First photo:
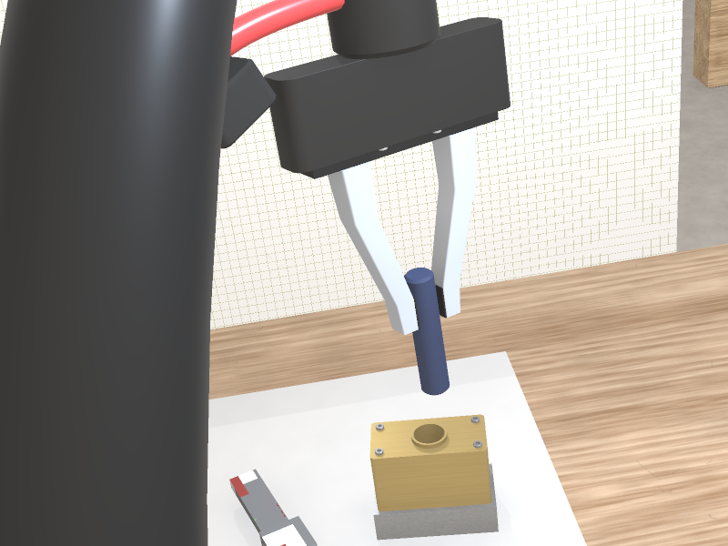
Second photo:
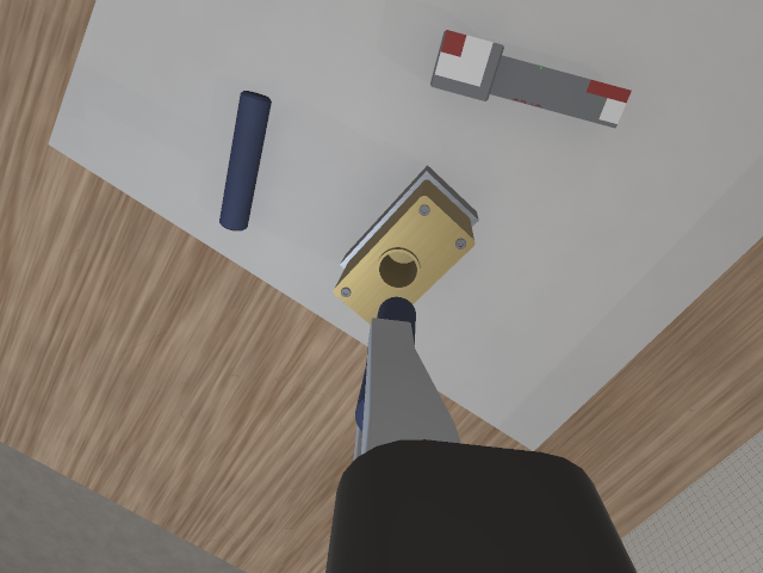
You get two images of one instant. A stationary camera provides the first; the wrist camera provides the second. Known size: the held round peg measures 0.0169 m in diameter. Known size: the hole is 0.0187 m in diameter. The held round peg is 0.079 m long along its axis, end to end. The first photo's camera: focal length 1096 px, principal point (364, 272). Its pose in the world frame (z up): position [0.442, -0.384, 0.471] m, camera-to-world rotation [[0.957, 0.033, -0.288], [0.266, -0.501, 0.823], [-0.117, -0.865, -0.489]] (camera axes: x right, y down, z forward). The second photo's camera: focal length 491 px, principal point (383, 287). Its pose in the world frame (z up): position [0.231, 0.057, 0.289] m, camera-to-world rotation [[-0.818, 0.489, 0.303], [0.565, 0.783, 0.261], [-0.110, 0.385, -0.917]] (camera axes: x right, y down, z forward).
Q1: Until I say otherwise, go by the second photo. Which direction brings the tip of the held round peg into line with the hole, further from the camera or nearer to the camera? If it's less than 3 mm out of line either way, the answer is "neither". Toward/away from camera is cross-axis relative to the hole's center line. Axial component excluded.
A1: nearer
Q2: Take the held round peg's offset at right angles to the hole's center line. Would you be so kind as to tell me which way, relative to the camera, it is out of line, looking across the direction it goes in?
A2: Away from the camera
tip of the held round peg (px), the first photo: (435, 388)
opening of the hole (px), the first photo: (429, 433)
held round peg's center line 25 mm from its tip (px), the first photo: (430, 353)
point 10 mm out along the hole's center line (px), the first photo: (427, 420)
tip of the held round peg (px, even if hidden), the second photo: (397, 313)
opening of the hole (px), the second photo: (398, 270)
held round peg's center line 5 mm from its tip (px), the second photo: (396, 317)
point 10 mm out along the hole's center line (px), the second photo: (396, 277)
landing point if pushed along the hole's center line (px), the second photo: (401, 289)
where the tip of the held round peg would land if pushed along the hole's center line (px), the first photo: (439, 424)
